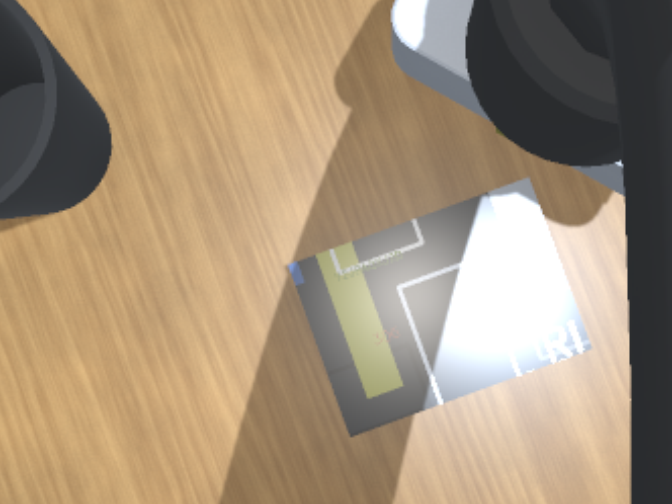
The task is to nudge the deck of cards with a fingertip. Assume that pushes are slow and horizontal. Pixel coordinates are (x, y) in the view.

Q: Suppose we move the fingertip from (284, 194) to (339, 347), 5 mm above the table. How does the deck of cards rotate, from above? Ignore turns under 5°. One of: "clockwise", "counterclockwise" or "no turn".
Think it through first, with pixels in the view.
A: In the view, it goes mostly down.
The center of mass is at (438, 306).
The push's line passes left of the center of mass.
Pushing down, left of the center of mass, turns it counterclockwise.
Answer: counterclockwise
